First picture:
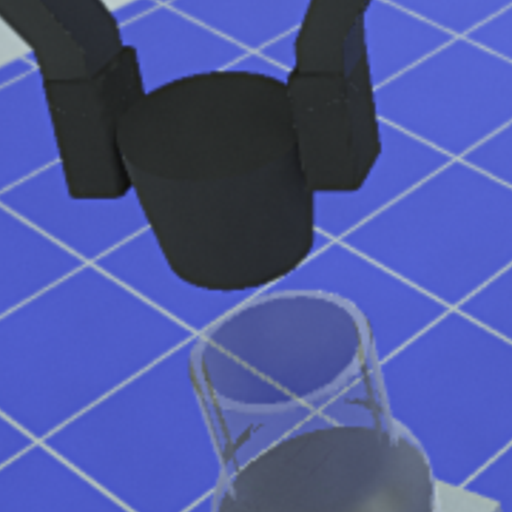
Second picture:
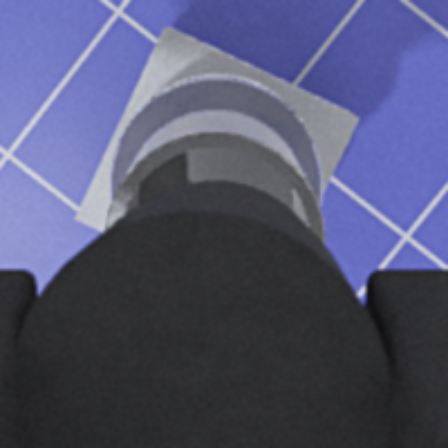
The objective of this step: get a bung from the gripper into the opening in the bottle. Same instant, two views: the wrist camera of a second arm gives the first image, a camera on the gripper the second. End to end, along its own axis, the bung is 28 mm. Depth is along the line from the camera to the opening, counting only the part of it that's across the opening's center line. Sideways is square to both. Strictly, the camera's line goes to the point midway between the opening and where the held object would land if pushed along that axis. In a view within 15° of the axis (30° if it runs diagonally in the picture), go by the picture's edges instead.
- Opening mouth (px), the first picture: (281, 348)
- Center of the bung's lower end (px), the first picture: (241, 242)
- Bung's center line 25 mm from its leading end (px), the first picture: (216, 136)
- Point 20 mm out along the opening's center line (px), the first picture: (259, 274)
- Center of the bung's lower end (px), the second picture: (216, 290)
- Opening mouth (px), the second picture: (214, 242)
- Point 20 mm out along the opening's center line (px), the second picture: (213, 284)
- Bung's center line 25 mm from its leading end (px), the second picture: (200, 386)
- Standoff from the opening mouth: 31 mm
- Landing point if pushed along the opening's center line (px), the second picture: (217, 224)
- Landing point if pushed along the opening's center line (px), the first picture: (275, 358)

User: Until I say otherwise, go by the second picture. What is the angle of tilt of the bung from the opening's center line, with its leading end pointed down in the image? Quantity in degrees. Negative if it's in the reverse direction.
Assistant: 0.6

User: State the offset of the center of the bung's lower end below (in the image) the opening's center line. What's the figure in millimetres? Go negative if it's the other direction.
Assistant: -3

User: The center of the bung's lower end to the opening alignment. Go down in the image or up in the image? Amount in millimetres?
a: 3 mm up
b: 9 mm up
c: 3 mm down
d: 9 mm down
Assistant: c

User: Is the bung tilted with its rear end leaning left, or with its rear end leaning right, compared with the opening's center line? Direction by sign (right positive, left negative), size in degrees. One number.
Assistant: -3.0

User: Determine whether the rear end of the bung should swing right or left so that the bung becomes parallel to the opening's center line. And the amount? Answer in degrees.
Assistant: Right, 3.0°

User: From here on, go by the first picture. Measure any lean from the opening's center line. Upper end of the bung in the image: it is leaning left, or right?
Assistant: right

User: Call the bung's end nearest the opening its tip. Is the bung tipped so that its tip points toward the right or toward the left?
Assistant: Its tip points toward the left.

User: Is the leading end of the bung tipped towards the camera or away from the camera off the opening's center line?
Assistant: Away

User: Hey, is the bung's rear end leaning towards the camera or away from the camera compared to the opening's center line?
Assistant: Towards
